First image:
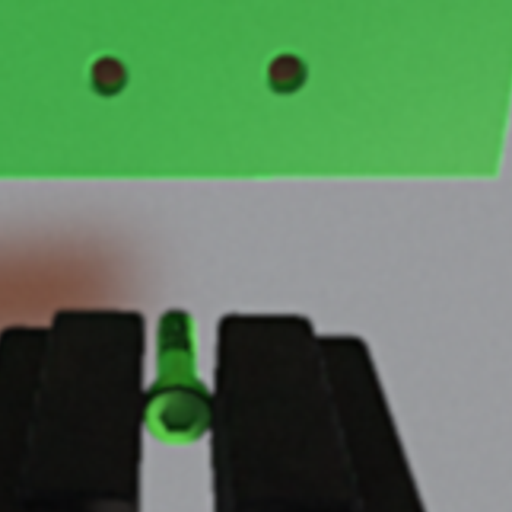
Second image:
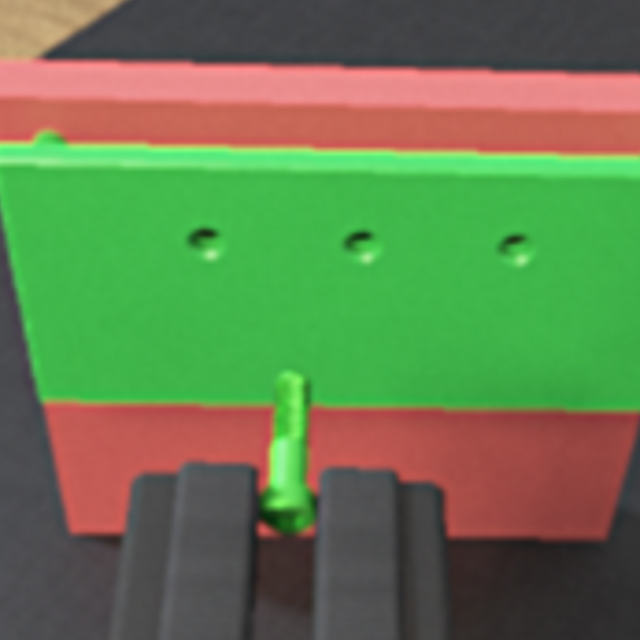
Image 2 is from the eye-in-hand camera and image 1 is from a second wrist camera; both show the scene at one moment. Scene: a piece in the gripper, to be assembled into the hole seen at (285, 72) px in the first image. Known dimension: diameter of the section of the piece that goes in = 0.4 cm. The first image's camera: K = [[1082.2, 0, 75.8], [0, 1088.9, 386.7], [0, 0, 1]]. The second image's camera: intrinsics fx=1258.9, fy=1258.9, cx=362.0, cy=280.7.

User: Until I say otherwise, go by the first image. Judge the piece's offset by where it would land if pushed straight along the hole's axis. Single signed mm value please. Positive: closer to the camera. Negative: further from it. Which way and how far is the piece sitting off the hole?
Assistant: -11.2
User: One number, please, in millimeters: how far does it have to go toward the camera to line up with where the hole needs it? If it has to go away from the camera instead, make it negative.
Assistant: +11.2 mm
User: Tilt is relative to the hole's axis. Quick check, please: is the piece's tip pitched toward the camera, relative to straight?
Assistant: No
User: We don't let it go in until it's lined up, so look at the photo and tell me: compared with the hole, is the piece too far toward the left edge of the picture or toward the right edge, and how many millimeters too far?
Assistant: Toward the left edge, 15.3 mm
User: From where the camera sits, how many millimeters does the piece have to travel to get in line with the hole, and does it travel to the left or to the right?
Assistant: 15.3 mm, to the right
